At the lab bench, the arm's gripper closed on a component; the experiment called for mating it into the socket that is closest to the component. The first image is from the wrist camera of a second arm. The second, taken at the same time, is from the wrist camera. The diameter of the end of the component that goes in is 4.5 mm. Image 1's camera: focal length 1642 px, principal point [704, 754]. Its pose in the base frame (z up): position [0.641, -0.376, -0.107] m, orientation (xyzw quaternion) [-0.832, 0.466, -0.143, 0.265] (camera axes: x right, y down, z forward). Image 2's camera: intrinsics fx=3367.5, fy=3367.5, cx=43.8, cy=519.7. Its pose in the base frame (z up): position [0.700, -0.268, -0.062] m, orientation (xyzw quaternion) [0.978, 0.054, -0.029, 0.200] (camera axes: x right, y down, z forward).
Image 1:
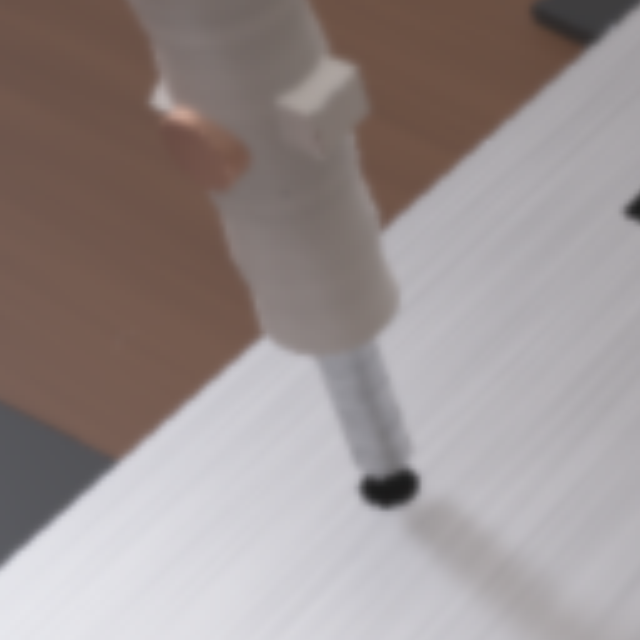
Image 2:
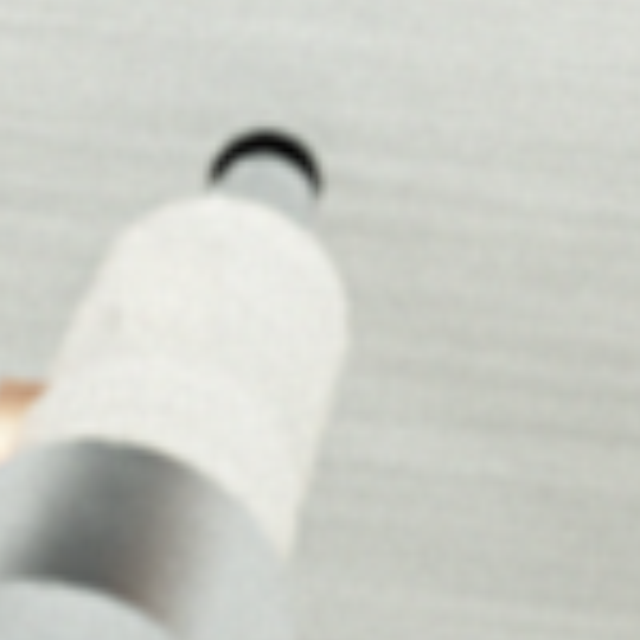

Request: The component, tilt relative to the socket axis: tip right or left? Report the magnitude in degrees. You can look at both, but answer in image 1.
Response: Right, 4 degrees
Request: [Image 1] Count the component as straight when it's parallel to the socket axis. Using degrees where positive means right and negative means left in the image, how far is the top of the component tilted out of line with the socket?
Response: -4°
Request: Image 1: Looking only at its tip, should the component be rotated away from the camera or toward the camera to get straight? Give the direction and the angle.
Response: Toward the camera, 3°
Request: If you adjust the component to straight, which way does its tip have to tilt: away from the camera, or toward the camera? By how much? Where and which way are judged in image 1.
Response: Toward the camera, 3 degrees
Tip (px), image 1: [383, 454]
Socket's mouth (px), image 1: [389, 486]
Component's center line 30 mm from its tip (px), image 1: [262, 112]
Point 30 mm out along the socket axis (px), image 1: [307, 137]
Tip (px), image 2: [263, 209]
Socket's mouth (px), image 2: [264, 183]
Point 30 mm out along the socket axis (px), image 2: [249, 447]
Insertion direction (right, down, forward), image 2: [0.08, -0.39, 0.92]
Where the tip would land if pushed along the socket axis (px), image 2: [264, 184]
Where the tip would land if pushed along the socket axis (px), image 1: [390, 486]
